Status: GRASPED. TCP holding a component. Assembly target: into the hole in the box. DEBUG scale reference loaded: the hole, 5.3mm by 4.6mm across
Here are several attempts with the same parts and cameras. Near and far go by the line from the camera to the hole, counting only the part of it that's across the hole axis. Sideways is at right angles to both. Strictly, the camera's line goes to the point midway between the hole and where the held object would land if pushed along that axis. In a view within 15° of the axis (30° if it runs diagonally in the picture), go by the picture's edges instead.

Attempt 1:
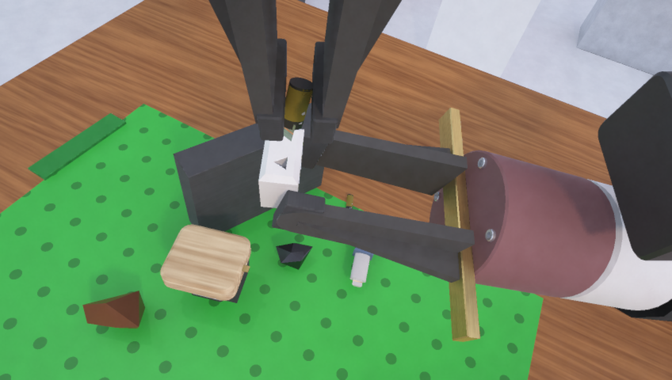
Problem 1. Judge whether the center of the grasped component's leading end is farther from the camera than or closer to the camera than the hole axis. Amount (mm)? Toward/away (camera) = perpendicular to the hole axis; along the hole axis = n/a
Farther, 1 mm
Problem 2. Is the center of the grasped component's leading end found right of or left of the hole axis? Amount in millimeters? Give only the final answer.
Right, 2 mm
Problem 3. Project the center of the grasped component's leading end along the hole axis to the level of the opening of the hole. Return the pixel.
(287, 160)
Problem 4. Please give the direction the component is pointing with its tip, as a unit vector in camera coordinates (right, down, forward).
[-0.24, 0.42, 0.88]

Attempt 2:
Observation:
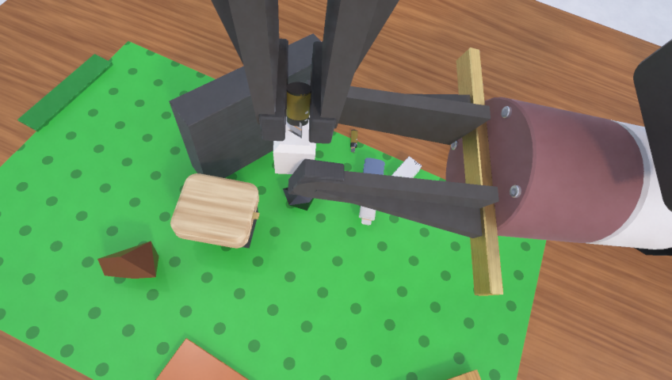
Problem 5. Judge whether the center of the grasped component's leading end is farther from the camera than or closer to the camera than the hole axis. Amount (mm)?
0 mm
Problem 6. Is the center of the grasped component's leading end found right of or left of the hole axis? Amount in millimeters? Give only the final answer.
0 mm
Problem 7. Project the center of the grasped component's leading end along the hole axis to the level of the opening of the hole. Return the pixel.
(297, 130)
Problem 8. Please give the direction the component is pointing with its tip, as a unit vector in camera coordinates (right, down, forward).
[-0.10, 0.29, 0.95]

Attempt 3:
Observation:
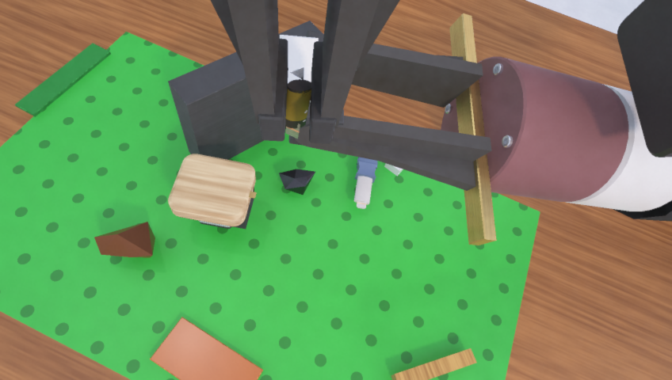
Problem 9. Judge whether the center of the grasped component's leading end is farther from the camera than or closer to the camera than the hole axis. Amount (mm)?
Closer, 24 mm
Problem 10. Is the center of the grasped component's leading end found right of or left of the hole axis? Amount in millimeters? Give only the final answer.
Left, 1 mm
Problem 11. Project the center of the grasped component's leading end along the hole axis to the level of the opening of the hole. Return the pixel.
(293, 133)
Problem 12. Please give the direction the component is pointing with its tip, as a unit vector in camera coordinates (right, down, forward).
[-0.16, 0.37, 0.91]

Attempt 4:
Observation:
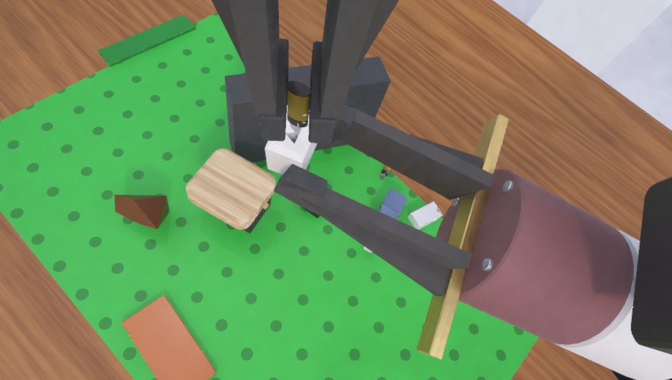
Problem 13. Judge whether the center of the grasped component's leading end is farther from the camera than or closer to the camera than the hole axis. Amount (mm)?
Closer, 1 mm
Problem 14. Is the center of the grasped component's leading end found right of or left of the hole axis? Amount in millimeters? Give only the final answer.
Right, 1 mm
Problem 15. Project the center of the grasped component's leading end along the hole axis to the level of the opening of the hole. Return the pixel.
(296, 138)
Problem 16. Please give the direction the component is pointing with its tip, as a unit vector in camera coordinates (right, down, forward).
[-0.10, 0.29, 0.95]

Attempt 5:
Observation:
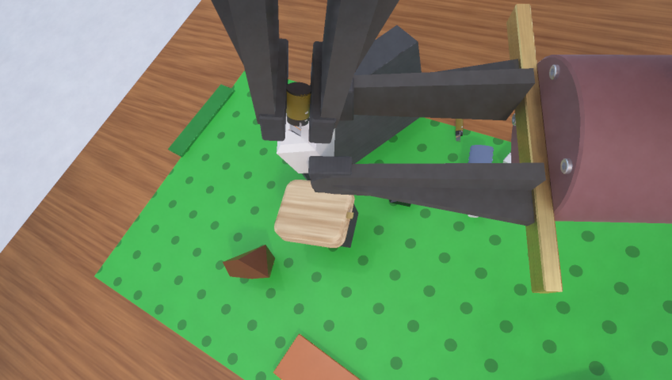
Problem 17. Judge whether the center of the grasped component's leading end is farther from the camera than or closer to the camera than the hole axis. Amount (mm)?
Closer, 1 mm
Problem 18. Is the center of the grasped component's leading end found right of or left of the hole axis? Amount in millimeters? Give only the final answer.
0 mm
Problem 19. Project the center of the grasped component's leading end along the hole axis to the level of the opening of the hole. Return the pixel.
(298, 131)
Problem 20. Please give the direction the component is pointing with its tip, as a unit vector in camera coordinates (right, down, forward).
[-0.10, 0.29, 0.95]
